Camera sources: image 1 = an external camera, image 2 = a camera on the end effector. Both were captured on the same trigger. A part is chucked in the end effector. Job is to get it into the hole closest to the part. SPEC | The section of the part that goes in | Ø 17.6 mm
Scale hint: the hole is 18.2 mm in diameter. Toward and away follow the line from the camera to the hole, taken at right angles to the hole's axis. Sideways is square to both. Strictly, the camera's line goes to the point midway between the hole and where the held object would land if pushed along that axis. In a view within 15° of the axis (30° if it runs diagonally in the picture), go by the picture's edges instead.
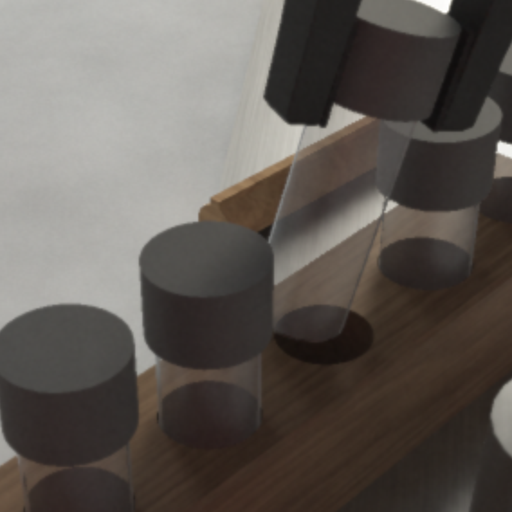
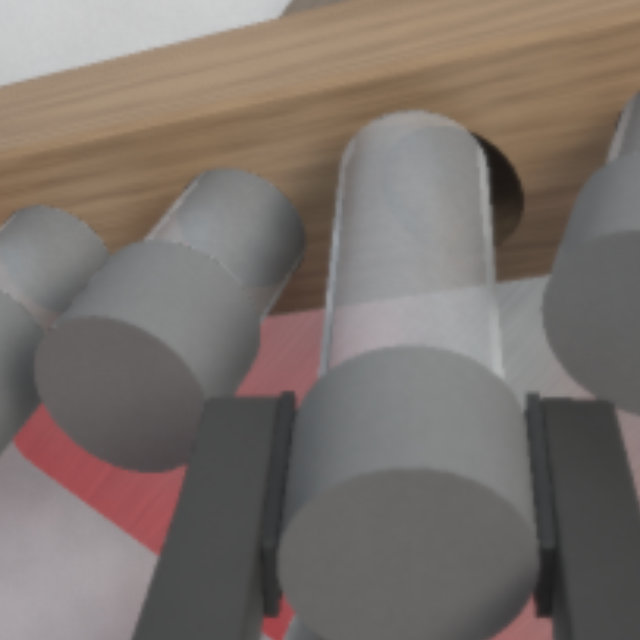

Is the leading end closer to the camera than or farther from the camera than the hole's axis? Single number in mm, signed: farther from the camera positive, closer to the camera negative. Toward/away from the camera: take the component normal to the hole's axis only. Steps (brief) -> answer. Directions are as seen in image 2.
Image 2: leading end at (413, 170), hole at (451, 191)
Image 1: leading end at (294, 318), hole at (323, 333)
Let g be the gap along the axis, d the offset away from image 2's camera, and s the offset to the right in image 2
s ≈ -5.1 mm
In image 2 it looks -0.1 mm out along the axis: 0.59 g + 0.8 d + 0.02 s = -0.1
In image 1 it looks 2.6 mm out along the axis: 0.79 g - 0.6 d + 0.08 s = 2.6
Solving: g = 2.4 mm, d = -1.8 mm
So: -1.8

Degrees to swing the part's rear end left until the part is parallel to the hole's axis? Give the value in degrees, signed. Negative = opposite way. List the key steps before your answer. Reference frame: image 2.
Leading end at (413, 170)
50 mm back along its center line: (409, 490)
If it were straight, that would be at (245, 471)
The difference has a component of 153.3 px right
At about 11.61 px/mm, that's 153.3 / 11.61 = 13.2 mm
Its rear end leans asin(13.2 / 50) = 15° that way, so its leading end points left
So: +15

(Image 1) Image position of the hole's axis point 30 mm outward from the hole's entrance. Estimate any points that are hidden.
(330, 193)

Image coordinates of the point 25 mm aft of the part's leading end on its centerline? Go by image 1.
(335, 196)

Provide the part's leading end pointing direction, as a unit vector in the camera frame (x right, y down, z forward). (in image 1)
[-0.20, 0.81, 0.55]

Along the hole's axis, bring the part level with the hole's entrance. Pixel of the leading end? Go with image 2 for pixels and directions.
(419, 160)

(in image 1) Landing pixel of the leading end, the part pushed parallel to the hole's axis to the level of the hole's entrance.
(294, 329)

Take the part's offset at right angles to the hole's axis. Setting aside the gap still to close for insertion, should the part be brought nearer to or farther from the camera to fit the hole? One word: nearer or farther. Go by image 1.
nearer

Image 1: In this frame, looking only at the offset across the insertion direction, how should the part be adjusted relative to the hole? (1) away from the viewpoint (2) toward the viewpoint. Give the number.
2
